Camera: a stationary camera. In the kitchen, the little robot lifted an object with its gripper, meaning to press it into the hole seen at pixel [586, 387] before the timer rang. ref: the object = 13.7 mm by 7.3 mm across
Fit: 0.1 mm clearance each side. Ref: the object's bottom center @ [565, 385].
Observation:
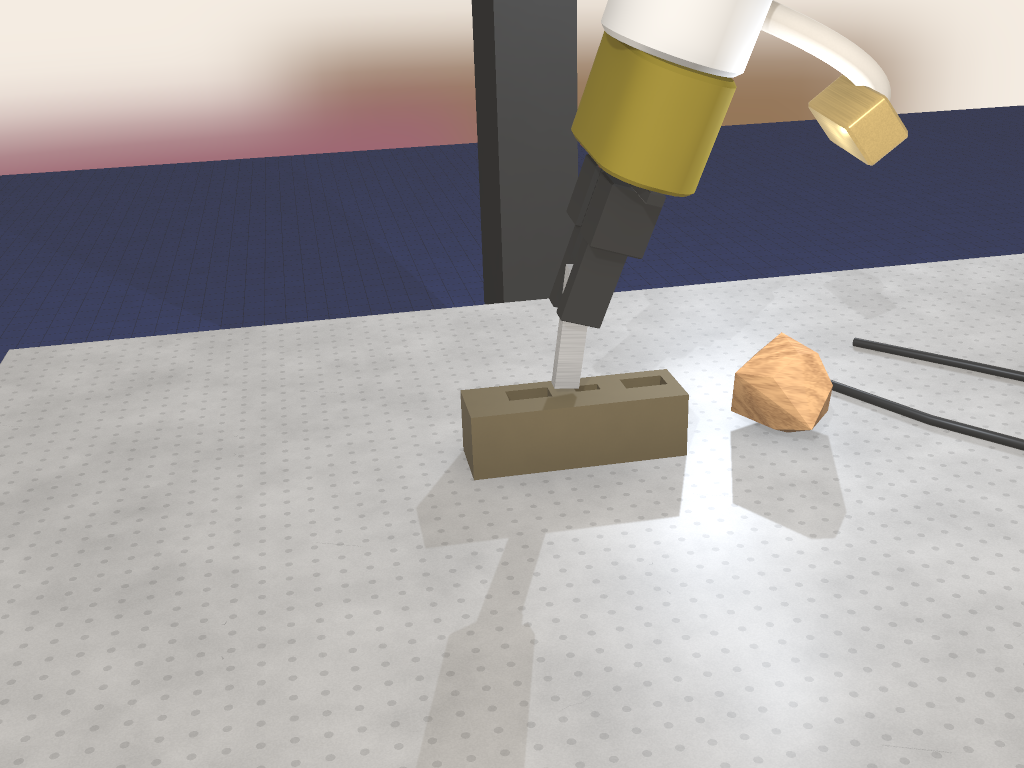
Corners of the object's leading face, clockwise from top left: [551, 382], [575, 381], [578, 388], [554, 388]
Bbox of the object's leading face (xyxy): [551, 381, 578, 388]
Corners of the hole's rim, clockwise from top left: [572, 386], [597, 383], [600, 389], [575, 391]
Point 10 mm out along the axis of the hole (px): [586, 370]
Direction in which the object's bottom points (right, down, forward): [-0.09, 0.88, 0.47]
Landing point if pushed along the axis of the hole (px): [565, 392]
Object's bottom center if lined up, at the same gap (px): [586, 381]
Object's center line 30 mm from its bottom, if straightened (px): [564, 333]
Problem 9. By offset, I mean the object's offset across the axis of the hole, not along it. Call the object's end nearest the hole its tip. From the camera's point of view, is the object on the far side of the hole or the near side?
The near side
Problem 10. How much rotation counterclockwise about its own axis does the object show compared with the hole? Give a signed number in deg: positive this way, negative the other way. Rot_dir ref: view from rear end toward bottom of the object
1
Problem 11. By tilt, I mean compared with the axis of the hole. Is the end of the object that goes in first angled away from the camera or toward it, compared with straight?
away
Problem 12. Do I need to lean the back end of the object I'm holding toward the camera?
No.
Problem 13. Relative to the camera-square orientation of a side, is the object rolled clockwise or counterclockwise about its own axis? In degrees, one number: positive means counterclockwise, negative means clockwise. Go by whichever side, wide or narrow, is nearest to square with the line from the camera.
17
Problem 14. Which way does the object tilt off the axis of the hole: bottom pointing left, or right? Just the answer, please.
Left
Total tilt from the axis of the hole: 9 deg
